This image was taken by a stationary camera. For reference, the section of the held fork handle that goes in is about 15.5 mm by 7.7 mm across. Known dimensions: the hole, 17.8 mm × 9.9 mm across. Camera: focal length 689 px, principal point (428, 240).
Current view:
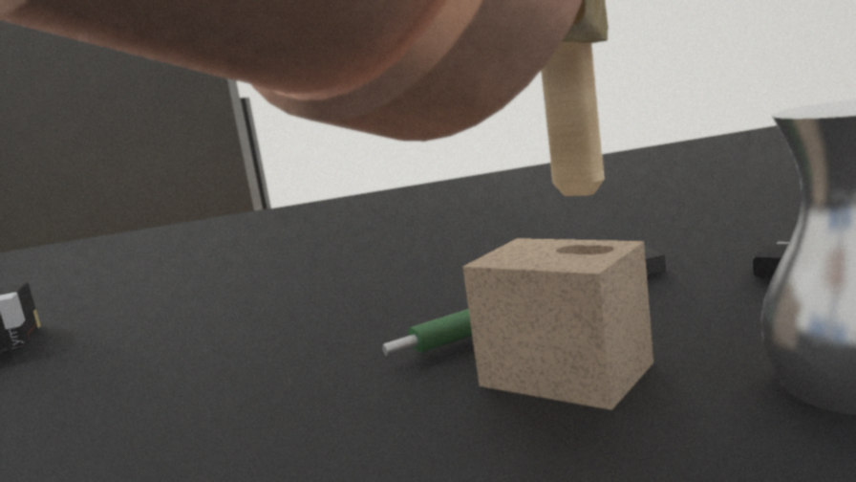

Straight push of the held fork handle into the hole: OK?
Yes. It's lined up and straight, so slide it straight in.

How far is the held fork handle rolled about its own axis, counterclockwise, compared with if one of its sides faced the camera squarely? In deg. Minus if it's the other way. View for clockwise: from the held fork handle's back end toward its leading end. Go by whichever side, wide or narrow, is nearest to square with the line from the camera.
-26
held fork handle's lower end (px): (579, 194)
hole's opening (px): (584, 249)
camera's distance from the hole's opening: 21.1 cm
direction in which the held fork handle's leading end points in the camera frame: [0.14, 0.97, 0.22]
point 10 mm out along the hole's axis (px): (581, 217)
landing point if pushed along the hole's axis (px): (584, 249)
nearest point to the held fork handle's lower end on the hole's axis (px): (579, 194)
